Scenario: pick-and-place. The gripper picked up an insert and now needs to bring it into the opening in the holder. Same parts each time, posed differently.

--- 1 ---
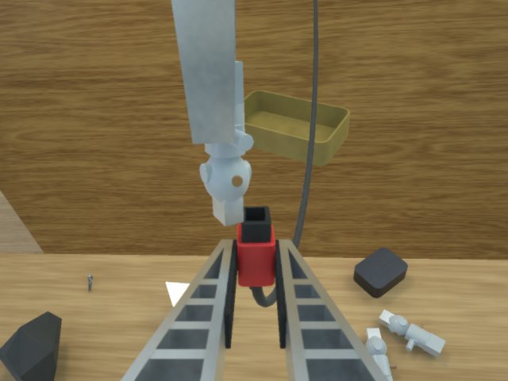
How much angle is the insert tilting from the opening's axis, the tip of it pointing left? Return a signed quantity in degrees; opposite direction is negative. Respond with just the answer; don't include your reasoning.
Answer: -1

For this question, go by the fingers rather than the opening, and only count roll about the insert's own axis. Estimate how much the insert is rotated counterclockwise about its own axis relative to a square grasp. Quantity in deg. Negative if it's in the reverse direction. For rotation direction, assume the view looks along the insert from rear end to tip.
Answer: 26

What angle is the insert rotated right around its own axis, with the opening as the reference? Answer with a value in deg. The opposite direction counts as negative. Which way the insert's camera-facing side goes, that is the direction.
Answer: 26

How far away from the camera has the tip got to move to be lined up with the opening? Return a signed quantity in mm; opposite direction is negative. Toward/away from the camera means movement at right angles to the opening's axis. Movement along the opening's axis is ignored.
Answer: 3.8

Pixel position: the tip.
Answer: (228, 218)

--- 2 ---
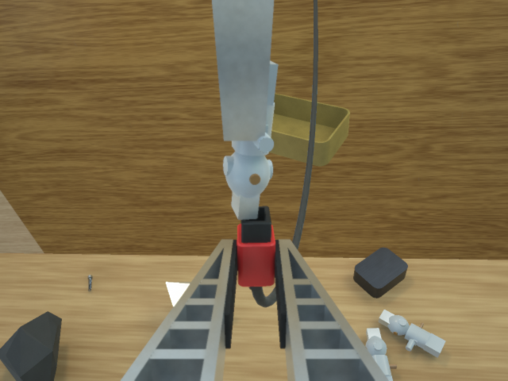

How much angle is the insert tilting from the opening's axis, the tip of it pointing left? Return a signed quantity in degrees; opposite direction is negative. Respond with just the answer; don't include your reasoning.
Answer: 6

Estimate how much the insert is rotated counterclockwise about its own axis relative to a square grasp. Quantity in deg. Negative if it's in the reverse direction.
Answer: 14

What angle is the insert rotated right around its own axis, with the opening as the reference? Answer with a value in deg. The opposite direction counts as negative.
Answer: 14

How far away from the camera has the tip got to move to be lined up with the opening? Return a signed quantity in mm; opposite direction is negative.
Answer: 0.1

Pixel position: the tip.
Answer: (243, 212)

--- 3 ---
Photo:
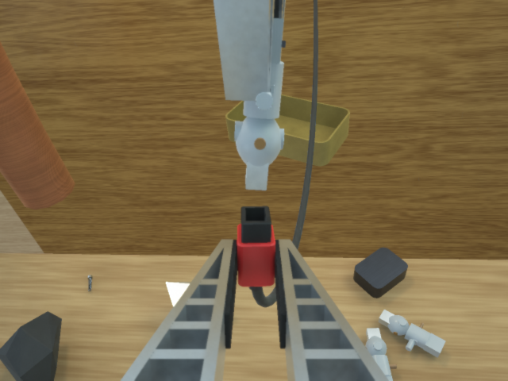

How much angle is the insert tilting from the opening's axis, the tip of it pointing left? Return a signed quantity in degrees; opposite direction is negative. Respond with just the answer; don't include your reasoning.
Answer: 4

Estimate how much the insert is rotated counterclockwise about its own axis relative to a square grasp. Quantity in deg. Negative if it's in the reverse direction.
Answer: 11

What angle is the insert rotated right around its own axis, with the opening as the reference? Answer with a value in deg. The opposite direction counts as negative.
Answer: -1

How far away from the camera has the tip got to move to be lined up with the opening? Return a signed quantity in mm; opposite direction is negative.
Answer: 1.6

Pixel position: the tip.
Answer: (255, 184)

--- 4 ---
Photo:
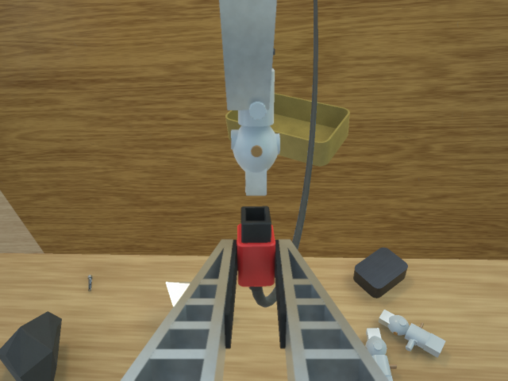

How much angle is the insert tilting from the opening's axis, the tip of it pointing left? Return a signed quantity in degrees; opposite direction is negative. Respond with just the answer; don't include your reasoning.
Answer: 0

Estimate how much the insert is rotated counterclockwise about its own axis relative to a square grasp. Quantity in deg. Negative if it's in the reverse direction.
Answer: 0

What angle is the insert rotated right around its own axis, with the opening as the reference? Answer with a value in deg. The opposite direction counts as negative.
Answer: 0

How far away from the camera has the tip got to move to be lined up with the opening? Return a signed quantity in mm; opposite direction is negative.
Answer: 0.0

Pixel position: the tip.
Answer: (255, 189)

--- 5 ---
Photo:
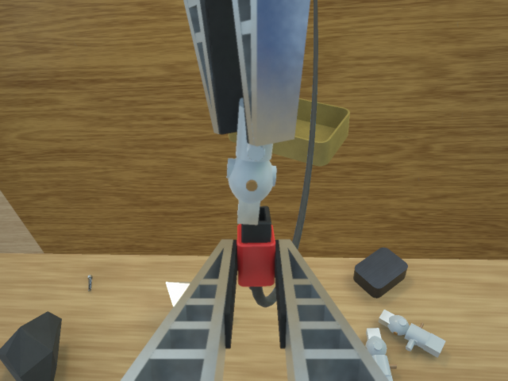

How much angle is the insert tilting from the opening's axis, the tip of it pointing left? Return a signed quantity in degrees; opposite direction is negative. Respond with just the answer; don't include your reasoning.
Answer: 5

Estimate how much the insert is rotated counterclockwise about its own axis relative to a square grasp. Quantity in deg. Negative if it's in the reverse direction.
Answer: -27

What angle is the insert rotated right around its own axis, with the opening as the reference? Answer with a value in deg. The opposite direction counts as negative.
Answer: -1

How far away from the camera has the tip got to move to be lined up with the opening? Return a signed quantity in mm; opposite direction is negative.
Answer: 3.5

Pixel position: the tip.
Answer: (247, 216)

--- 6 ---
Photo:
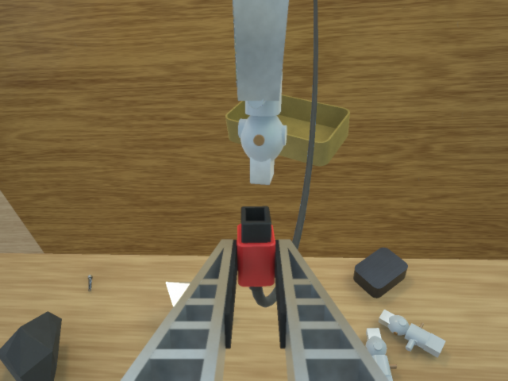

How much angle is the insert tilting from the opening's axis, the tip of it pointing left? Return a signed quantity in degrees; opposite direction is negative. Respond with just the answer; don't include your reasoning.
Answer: 0

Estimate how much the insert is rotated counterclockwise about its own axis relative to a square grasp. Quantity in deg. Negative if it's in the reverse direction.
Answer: -13

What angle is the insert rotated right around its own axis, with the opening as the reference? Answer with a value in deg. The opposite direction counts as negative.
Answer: -12

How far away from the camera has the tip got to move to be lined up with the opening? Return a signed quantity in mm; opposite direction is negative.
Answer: -4.8

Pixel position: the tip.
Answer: (262, 179)

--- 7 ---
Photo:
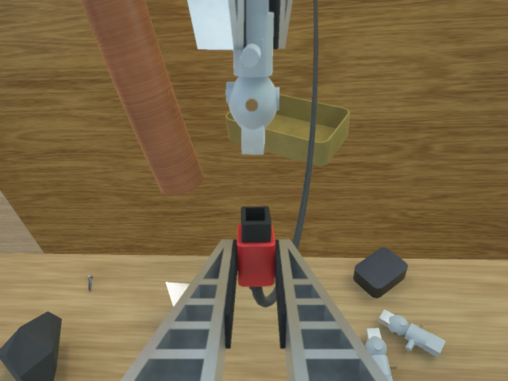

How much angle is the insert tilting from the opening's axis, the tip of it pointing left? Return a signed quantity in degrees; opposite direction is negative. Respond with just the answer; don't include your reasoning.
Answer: 0

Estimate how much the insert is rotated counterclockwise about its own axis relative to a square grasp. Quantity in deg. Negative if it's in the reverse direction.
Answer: 30

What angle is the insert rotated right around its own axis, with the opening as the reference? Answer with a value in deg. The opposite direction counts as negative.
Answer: -5

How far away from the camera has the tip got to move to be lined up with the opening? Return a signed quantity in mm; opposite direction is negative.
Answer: 3.0

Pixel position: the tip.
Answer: (253, 148)

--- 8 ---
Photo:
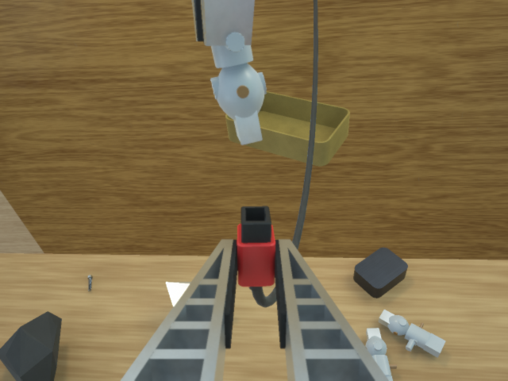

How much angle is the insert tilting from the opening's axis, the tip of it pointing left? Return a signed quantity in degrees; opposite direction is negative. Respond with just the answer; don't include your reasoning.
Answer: -11

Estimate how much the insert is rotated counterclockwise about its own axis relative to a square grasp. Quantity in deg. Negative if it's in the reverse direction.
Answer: -4

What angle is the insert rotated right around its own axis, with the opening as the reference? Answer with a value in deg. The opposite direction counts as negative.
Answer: 7

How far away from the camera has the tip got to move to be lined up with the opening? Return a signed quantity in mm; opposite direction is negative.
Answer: 0.5

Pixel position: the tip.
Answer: (249, 138)
